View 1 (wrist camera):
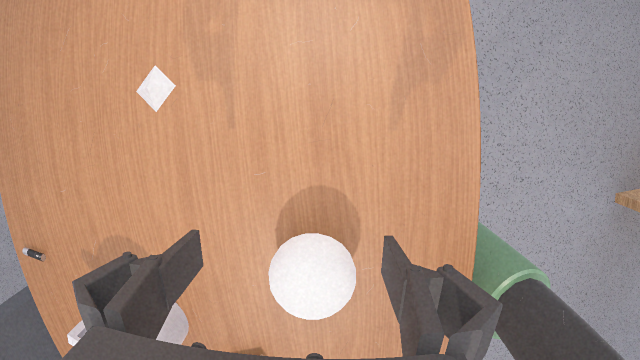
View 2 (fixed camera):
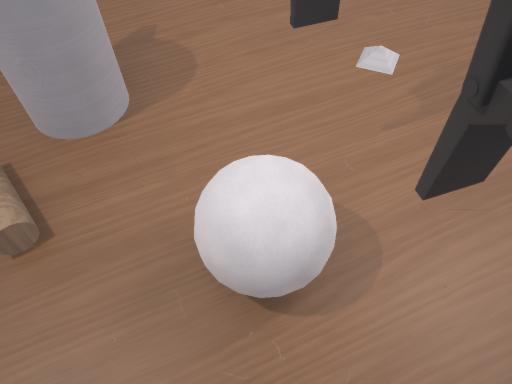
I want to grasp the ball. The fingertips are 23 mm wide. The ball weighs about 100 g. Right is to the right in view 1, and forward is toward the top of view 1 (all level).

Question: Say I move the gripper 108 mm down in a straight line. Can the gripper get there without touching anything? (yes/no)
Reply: no
